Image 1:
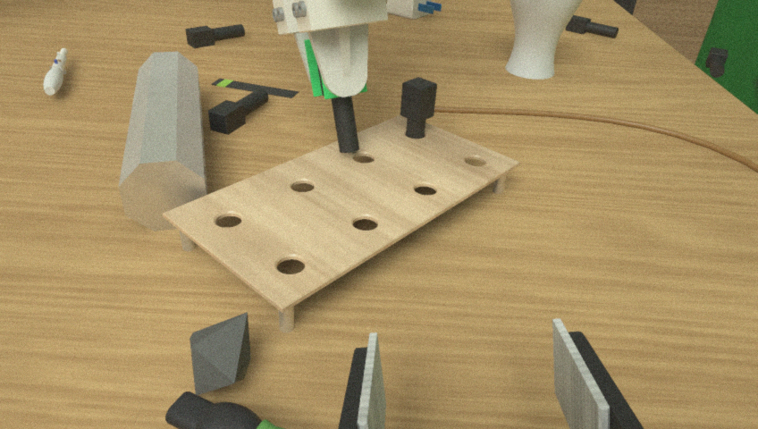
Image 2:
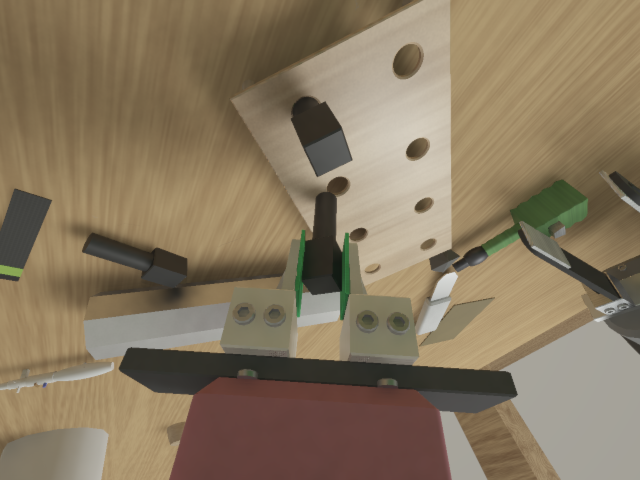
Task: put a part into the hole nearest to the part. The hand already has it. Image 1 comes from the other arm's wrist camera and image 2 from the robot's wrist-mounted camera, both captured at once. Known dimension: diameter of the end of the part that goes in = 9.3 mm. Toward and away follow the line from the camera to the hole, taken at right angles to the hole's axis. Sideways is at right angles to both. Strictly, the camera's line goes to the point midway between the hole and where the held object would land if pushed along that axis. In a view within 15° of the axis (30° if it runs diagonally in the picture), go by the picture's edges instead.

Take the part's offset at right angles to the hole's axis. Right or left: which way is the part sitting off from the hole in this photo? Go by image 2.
left

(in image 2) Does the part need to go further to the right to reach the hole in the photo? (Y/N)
Y

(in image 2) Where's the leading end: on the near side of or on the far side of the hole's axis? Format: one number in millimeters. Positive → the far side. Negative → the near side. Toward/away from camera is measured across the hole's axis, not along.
+2.3

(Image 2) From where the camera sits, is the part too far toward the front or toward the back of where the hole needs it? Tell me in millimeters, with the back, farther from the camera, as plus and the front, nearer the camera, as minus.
+2.3 mm

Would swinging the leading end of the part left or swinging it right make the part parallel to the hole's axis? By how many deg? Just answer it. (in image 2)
left, 18 deg

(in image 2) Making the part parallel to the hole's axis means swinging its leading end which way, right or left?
left
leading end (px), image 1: (349, 150)
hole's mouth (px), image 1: (363, 157)
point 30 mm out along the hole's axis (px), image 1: (366, 94)
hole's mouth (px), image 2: (338, 186)
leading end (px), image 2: (326, 199)
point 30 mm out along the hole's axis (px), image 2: (363, 237)
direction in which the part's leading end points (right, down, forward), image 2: [0.05, -0.78, 0.63]
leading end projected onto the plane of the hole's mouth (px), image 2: (325, 197)
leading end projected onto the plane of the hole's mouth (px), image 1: (349, 153)

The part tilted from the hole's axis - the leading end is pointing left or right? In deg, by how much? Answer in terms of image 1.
right, 10 deg

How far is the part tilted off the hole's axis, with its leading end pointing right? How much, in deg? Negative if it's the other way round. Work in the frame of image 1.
+10

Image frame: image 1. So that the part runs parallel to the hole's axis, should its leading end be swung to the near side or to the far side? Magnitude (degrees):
far side, 15 deg

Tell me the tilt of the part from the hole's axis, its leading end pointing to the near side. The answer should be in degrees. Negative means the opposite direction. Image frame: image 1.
+15
